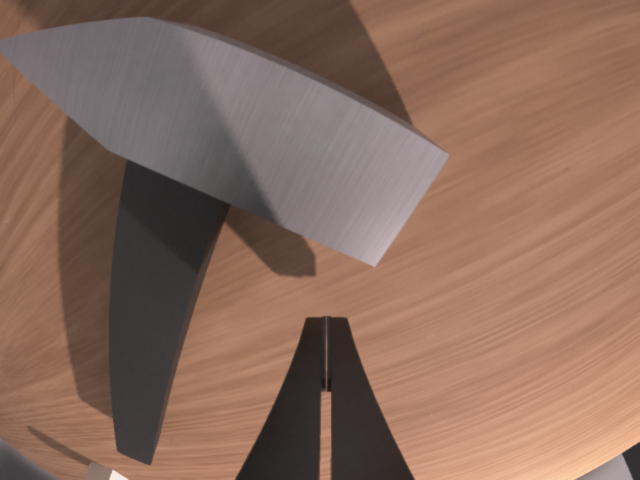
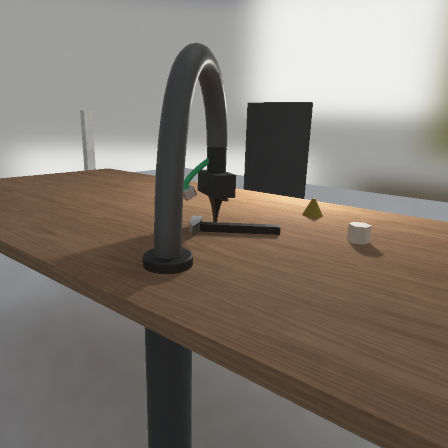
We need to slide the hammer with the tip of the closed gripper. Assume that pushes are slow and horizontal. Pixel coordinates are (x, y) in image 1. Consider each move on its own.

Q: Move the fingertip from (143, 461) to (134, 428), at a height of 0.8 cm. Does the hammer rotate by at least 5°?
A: No

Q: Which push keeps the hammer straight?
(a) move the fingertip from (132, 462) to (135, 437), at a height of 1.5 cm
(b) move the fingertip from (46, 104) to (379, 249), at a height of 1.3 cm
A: (a)

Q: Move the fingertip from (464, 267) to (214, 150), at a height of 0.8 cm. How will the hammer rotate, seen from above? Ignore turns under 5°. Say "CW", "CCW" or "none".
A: none
